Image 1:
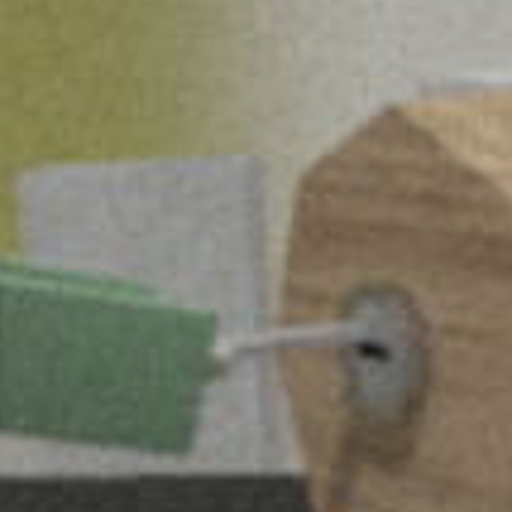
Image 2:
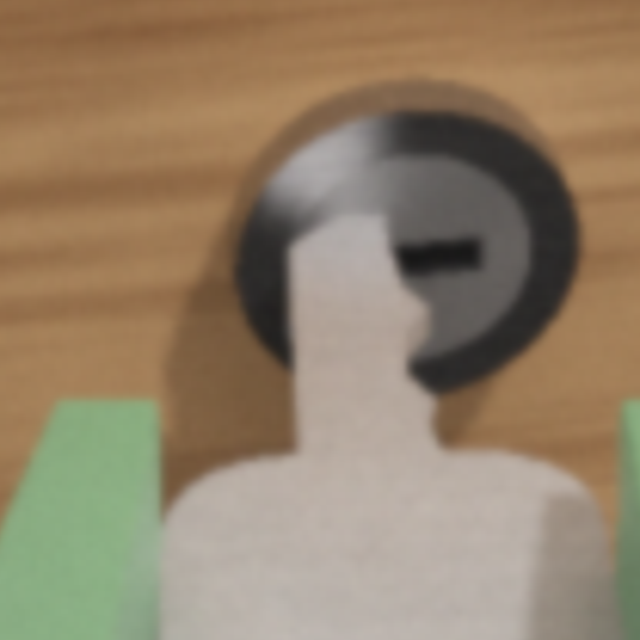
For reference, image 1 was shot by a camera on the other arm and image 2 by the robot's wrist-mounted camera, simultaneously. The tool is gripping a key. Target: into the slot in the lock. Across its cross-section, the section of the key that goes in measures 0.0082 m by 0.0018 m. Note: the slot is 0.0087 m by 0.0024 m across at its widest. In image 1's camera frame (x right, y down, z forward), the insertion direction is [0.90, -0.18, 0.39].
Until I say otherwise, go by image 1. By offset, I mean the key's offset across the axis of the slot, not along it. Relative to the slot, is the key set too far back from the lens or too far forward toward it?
Too far back from the lens, 2.1 mm.
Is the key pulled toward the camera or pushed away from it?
pushed
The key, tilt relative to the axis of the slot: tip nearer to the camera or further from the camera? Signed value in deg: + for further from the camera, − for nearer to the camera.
-6
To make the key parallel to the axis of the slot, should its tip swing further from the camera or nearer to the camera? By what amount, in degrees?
further, 6°
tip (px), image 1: x=361, y=330
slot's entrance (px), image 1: x=373, y=351
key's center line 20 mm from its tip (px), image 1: x=234, y=349
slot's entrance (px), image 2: x=409, y=260
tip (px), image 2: x=361, y=228
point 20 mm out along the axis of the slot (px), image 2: x=468, y=472
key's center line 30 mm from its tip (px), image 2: x=385, y=570
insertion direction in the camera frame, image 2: [-0.15, -0.58, 0.80]
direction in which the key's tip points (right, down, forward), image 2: [-0.05, -0.59, 0.81]
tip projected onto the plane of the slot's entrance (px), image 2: x=360, y=226
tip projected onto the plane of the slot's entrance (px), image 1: x=362, y=330
